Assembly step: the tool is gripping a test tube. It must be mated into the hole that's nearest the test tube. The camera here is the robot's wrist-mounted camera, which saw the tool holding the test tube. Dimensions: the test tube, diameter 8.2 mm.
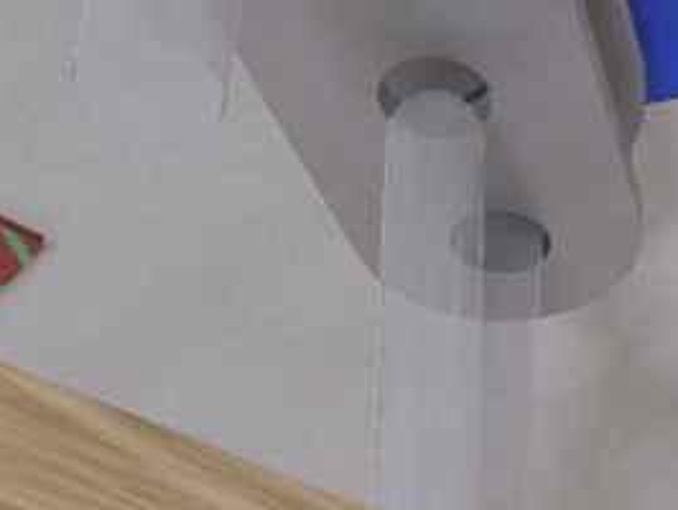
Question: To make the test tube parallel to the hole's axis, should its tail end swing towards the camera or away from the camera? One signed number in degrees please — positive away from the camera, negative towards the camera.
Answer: 0
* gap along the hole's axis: 2 mm
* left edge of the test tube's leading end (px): (414, 102)
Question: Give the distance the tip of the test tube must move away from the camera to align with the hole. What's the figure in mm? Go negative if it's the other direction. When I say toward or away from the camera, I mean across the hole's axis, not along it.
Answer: 2
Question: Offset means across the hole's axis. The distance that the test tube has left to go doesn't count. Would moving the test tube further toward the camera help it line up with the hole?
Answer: No
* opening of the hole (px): (434, 99)
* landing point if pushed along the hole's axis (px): (437, 86)
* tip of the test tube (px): (436, 103)
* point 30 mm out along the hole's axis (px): (409, 398)
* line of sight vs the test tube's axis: 48 deg
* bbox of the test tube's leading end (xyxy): [414, 88, 458, 118]
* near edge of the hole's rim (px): (438, 57)
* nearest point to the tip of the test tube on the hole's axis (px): (433, 115)
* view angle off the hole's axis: 49 deg
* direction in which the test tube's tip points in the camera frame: [0.02, -0.92, 0.38]
